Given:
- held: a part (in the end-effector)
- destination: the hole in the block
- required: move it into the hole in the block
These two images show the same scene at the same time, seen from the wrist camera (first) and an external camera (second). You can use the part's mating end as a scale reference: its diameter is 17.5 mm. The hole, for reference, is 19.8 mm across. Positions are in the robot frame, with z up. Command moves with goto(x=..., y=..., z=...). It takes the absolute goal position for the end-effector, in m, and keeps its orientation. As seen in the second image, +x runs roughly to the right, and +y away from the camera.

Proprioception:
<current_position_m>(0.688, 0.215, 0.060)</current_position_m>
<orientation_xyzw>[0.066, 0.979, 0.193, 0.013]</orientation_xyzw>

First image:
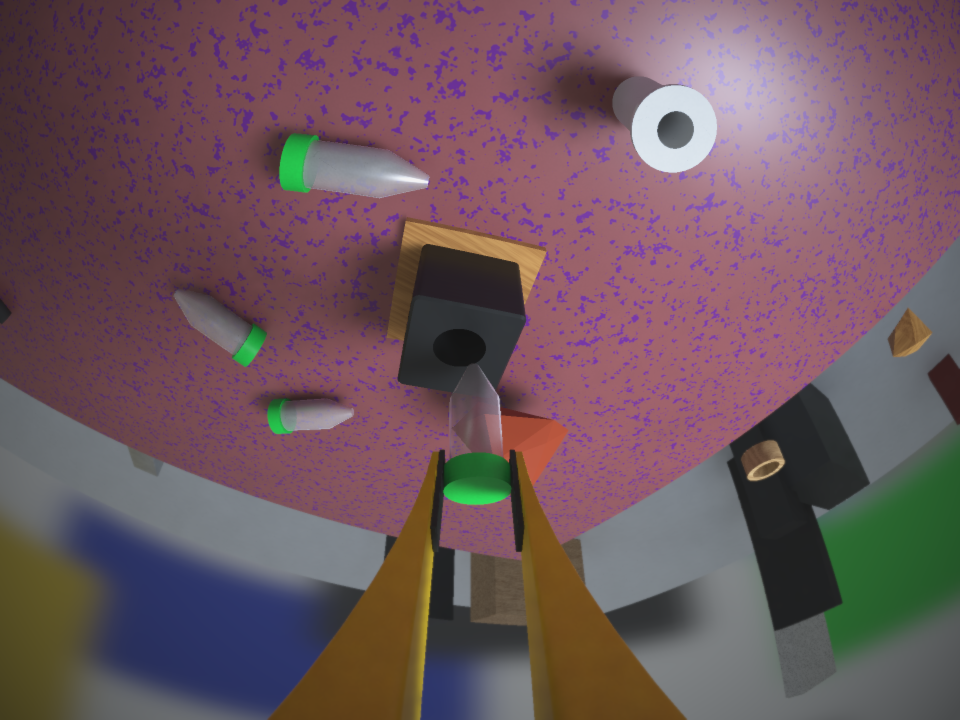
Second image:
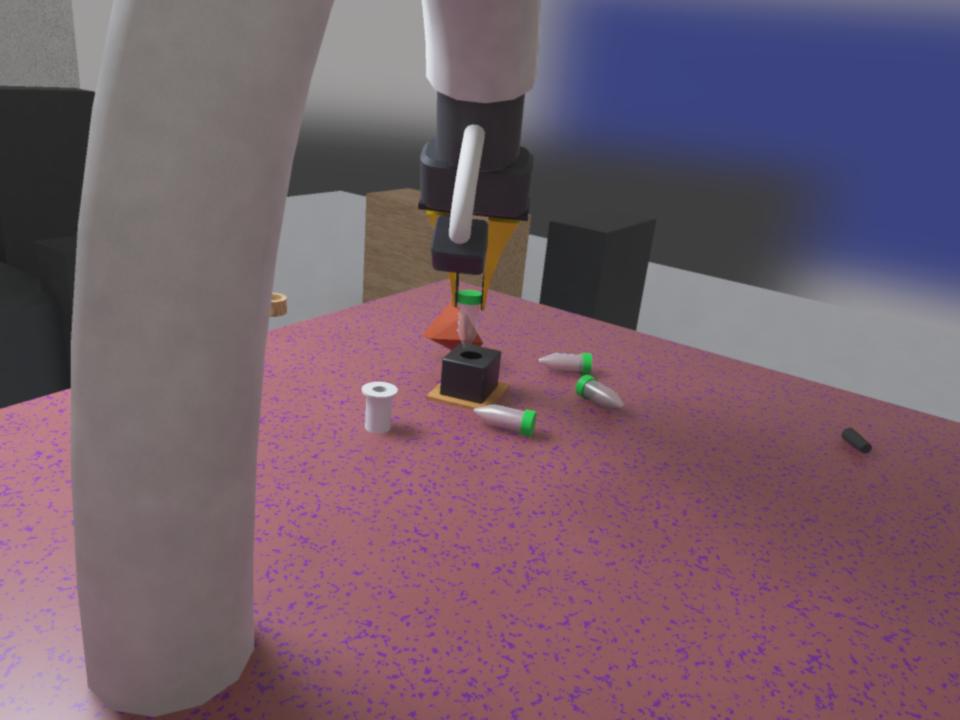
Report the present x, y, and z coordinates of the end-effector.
(0.688, 0.215, 0.060)
